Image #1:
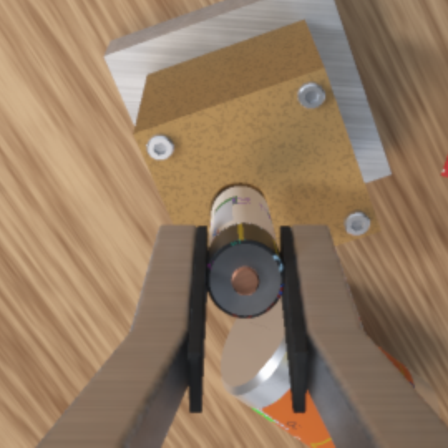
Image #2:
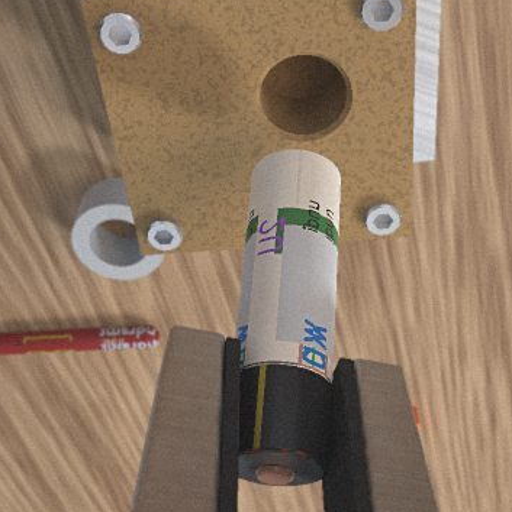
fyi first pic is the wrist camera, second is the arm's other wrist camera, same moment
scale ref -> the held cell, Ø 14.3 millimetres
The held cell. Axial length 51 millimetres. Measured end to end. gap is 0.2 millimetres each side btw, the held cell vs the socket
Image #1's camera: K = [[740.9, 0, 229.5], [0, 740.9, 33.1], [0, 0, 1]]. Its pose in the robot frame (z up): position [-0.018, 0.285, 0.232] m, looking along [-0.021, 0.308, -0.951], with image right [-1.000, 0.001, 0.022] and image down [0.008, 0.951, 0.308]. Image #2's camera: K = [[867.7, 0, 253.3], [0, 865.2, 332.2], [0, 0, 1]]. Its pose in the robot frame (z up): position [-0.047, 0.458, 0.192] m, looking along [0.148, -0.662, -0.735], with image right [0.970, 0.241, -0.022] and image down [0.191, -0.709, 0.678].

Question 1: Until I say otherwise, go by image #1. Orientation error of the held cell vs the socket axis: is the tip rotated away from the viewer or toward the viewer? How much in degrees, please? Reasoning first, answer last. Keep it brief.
If it were straight, the held cell would be seen about 32° from end-on
It's seen about 13° from end-on
Its rear end leans 32 - 13 = 19° toward the viewer, so its tip points away from the viewer
Answer: Away, 19 degrees

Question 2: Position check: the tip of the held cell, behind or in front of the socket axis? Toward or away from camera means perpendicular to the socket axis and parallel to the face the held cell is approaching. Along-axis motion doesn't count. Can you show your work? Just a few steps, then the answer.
Image #1: tip at (240, 214), socket at (240, 208)
Image #2: tip at (296, 177), socket at (303, 98)
Let g be the gap along the axis, d the offset away from image #1's camera, and s the offset to the right in image #1
s ≈ -0.1 mm
In image #1 it looks 1.5 mm out along the axis: 0.52 g + 0.85 d = 1.5
In image #2 it looks 12.2 mm out along the axis: 0.46 g - 0.86 d - 0.23 s = 12.2
Solving: g = 13.9 mm, d = -6.7 mm
Answer: In front

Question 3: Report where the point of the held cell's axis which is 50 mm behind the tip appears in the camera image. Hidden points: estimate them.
(245, 279)

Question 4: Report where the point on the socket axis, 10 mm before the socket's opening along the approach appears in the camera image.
(241, 229)

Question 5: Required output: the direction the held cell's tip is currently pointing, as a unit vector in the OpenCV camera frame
[0.00, 0.01, 1.00]

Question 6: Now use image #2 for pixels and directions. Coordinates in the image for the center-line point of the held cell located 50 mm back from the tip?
(275, 470)

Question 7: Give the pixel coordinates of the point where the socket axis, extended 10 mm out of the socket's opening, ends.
(304, 128)

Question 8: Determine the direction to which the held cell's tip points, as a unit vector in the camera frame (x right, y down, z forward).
[0.08, -0.87, 0.48]

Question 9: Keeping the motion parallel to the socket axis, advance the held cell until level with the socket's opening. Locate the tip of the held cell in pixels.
(295, 133)

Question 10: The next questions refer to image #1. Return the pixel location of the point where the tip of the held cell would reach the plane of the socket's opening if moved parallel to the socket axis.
(238, 186)

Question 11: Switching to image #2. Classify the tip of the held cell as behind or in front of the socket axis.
Behind

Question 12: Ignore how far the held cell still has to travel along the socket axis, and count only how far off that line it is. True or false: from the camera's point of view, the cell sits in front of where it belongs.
False
